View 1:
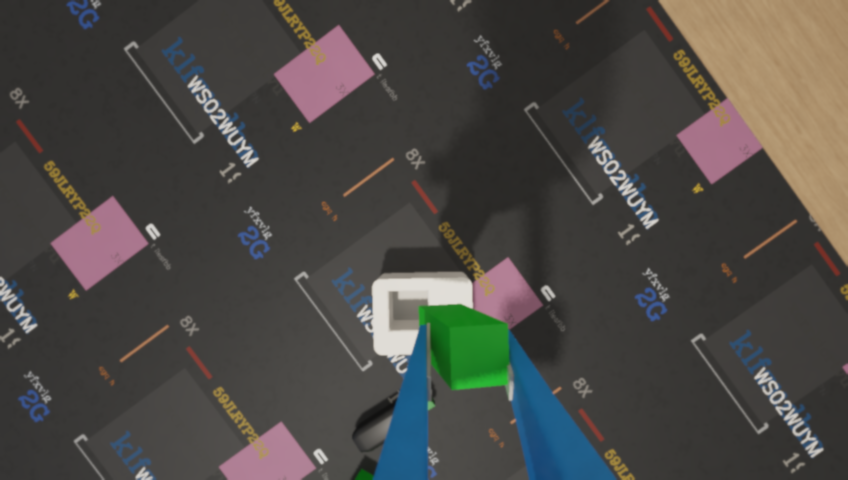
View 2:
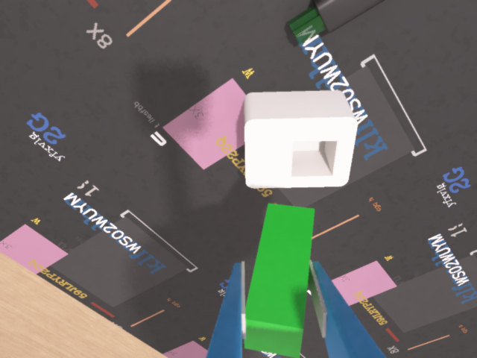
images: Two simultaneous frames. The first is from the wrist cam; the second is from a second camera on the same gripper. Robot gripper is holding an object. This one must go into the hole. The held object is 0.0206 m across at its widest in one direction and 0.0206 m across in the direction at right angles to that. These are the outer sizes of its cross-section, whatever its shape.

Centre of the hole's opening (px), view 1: [408, 310]
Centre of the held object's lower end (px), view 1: [440, 326]
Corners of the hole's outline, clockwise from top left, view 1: [388, 291], [427, 290], [428, 329], [389, 330]
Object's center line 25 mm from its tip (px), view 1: [454, 336]
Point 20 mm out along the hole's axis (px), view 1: [406, 318]
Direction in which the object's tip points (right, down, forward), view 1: [-0.19, 0.03, 0.98]
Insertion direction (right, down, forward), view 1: [0.01, -0.03, 1.00]
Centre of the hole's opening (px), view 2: [313, 160]
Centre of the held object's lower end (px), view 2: [290, 222]
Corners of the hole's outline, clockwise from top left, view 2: [293, 142], [337, 141], [332, 176], [291, 177]
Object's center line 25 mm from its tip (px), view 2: [283, 265]
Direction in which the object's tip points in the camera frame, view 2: [0.20, -0.64, 0.74]
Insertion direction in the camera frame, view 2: [0.00, -0.60, 0.80]
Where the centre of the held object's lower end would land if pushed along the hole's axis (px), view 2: [281, 163]
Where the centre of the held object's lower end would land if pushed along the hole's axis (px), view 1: [438, 307]
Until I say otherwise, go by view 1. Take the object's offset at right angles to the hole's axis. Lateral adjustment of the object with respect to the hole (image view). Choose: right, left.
Left
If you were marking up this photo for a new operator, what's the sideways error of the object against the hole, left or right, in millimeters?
Right, 17.7 mm
